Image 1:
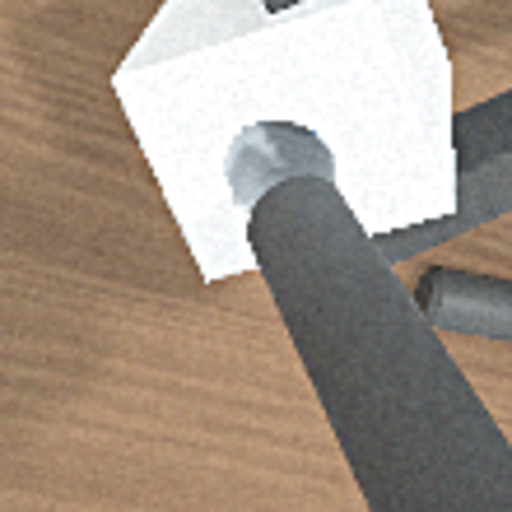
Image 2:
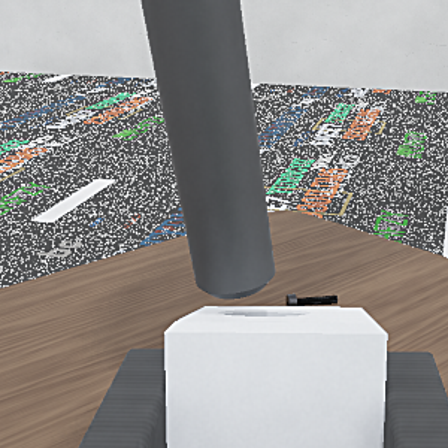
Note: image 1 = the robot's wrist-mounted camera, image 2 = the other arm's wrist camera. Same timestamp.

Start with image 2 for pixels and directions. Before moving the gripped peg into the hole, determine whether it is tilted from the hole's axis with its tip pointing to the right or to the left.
Right
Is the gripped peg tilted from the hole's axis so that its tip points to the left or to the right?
Right
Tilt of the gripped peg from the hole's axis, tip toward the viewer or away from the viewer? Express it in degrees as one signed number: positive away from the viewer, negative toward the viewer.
22
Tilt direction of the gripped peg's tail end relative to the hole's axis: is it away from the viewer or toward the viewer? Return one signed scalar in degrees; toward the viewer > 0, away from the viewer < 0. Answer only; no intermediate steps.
22
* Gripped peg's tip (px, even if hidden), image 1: [294, 216]
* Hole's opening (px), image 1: [278, 171]
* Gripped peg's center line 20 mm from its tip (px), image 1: [345, 307]
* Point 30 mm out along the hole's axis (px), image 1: [234, 322]
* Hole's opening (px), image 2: [264, 312]
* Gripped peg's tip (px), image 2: [237, 286]
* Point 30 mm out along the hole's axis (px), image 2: [264, 120]
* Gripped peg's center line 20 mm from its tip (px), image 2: [217, 163]
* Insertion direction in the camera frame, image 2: [0.00, 0.98, 0.19]
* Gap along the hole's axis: 4.3 mm
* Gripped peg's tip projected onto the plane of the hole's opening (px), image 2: [237, 313]
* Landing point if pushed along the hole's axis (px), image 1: [298, 197]
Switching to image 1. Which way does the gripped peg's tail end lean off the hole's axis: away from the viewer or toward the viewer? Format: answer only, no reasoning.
Toward
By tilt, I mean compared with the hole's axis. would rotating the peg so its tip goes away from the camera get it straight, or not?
no
